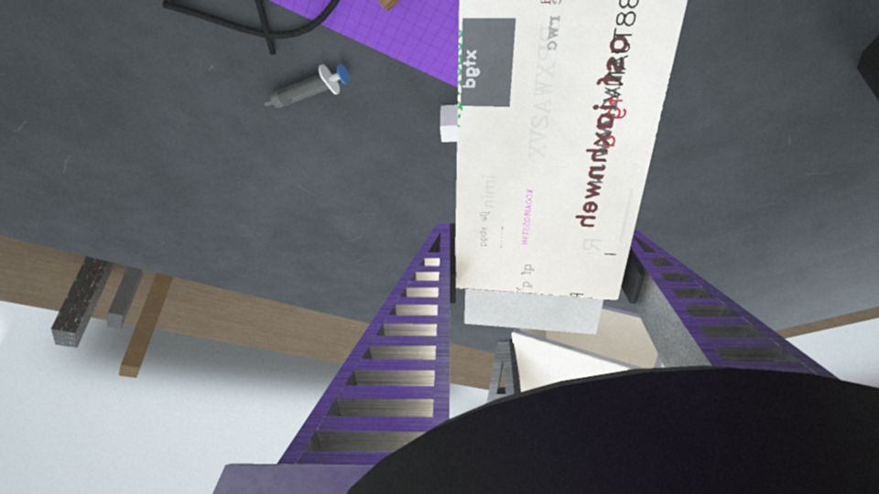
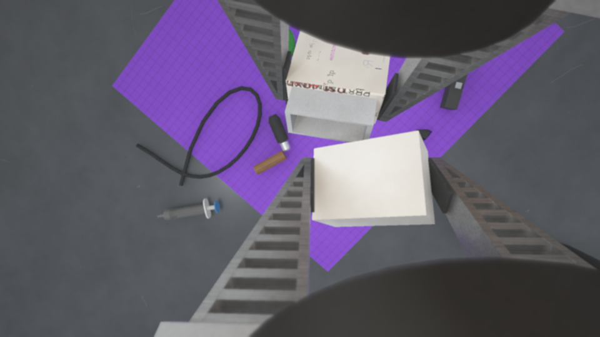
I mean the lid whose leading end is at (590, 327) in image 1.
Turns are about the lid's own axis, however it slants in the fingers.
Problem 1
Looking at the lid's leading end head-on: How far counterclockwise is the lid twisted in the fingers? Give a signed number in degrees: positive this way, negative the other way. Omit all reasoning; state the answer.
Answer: -27
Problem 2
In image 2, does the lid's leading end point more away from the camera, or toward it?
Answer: away
